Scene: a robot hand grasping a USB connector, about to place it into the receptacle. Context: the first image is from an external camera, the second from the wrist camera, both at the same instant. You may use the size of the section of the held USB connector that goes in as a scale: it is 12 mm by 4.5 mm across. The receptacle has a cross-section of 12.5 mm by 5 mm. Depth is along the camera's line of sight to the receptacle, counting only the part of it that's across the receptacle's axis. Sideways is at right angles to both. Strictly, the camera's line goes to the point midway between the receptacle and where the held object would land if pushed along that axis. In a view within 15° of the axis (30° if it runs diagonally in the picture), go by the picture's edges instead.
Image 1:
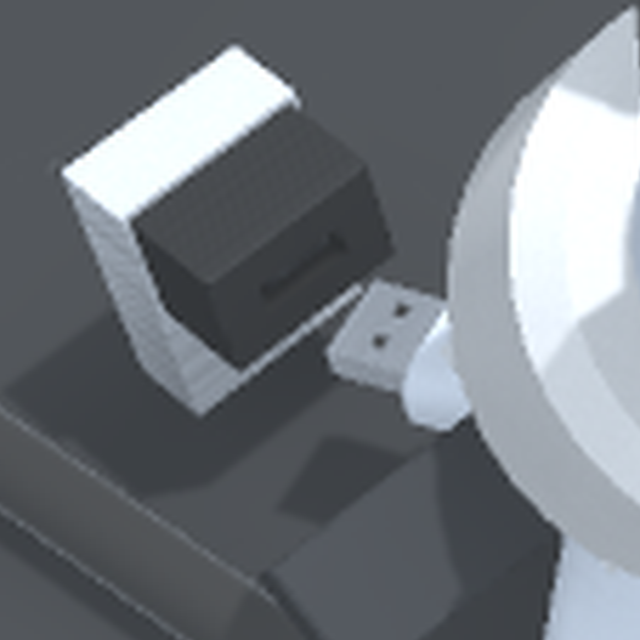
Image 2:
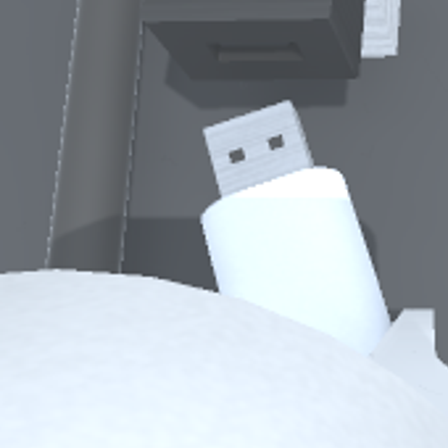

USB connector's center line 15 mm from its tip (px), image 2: (279, 216)
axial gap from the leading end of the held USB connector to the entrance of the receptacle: 9.0 mm
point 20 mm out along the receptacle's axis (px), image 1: (410, 354)
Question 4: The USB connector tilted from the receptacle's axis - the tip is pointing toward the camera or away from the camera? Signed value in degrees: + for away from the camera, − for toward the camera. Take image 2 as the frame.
+8
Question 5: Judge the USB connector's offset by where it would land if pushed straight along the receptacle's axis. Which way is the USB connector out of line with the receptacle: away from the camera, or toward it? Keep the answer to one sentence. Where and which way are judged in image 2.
It is out of line away from the camera.
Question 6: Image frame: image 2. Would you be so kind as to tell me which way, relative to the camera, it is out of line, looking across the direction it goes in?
Away from the camera
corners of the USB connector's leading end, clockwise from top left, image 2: (202, 127), (289, 98), (297, 113), (213, 141)
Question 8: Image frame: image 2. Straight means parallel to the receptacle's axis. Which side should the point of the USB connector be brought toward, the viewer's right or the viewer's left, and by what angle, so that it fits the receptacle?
The viewer's right, 20°
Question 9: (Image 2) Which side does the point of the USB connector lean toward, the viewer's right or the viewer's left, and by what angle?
The viewer's left, 20°
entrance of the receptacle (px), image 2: (255, 51)
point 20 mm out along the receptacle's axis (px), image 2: (237, 187)
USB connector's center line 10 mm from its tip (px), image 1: (425, 347)
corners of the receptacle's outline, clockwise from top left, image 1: (259, 286), (339, 225), (348, 252), (268, 313)
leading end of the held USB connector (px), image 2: (251, 120)
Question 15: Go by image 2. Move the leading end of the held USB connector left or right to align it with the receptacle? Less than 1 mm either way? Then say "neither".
neither
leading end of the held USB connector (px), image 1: (353, 326)
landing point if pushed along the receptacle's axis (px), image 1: (306, 288)
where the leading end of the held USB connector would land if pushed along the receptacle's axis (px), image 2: (258, 62)
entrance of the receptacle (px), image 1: (304, 269)
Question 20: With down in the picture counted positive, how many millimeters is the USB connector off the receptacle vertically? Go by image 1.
1.6 mm
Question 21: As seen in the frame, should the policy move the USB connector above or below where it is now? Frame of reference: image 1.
Above
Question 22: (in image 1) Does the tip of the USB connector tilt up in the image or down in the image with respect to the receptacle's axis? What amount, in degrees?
20 deg down
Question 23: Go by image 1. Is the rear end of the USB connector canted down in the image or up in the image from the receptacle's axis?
up
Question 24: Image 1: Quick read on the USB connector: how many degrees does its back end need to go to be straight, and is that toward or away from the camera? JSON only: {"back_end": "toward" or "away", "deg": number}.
{"back_end": "toward", "deg": 8}
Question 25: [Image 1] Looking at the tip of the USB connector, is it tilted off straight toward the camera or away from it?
Toward
